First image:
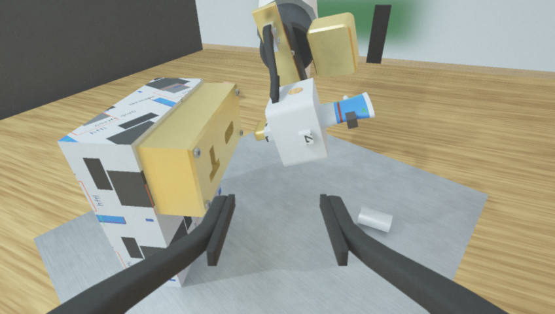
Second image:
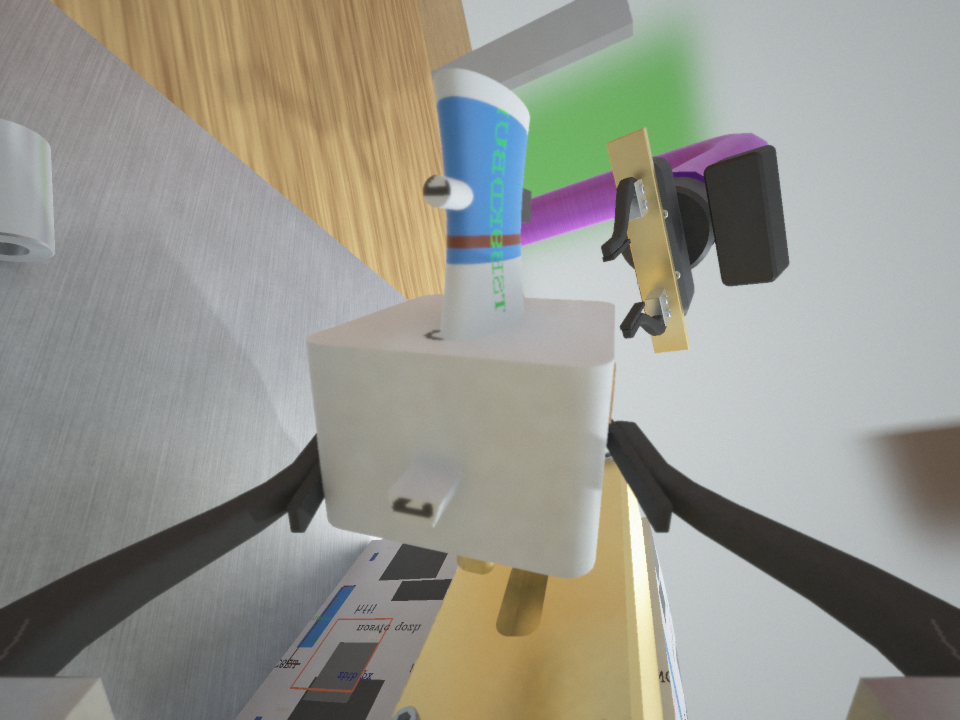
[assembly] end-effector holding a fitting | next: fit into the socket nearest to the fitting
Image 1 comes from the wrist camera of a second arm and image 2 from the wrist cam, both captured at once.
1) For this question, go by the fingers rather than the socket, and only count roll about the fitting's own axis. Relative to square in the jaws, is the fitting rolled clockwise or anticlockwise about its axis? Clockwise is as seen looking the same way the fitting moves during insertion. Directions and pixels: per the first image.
Clockwise
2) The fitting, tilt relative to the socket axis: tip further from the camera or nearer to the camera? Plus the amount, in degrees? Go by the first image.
Further, 8 deg
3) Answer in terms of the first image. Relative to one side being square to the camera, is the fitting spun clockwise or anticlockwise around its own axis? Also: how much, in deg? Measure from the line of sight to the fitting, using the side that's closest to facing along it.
Anticlockwise, 24 deg
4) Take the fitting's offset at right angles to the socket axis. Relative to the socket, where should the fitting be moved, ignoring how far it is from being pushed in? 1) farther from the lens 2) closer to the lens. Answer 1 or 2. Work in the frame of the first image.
2
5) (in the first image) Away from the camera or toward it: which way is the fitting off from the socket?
away
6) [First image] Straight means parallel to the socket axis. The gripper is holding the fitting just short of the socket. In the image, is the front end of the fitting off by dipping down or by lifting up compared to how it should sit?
down
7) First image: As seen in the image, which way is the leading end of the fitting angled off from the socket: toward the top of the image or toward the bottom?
bottom
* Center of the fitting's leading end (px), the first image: (257, 131)
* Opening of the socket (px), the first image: (229, 132)
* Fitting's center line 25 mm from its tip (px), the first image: (288, 123)
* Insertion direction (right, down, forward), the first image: [-0.99, -0.05, 0.10]
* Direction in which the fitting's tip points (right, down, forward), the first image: [-0.94, 0.20, 0.26]
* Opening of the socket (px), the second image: (524, 594)
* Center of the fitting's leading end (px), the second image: (486, 539)
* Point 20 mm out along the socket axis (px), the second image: (501, 521)
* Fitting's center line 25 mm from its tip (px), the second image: (486, 435)
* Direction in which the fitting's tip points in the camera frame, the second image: [0.00, 0.96, 0.29]
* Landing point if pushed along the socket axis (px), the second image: (511, 616)
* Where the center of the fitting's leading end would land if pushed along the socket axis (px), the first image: (231, 130)
